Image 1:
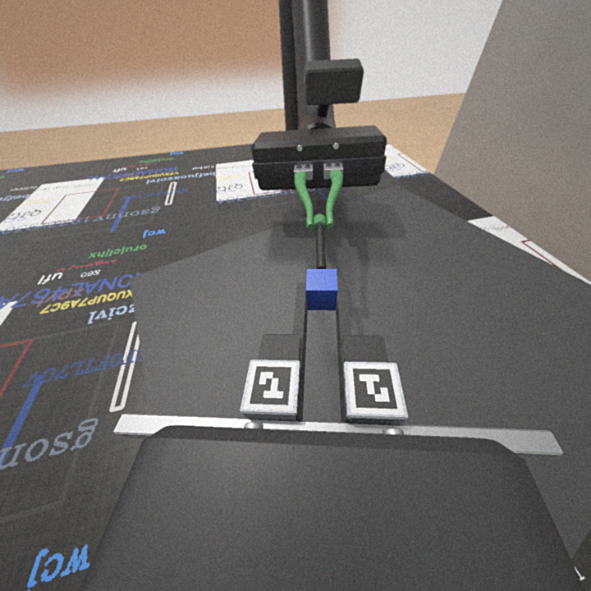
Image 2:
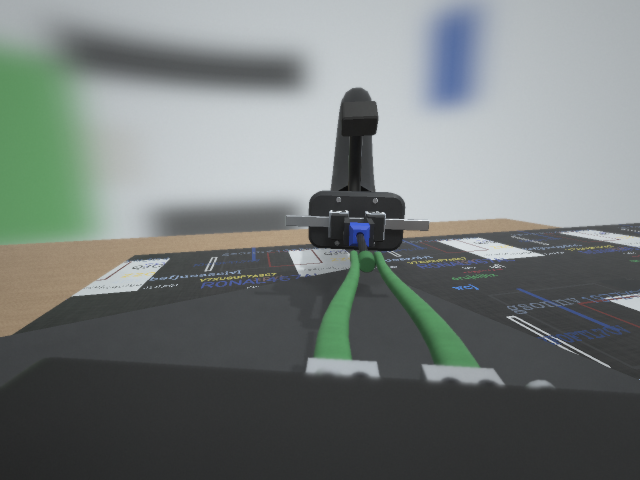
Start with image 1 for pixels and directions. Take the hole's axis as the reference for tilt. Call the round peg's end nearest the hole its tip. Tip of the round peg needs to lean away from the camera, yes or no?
Yes
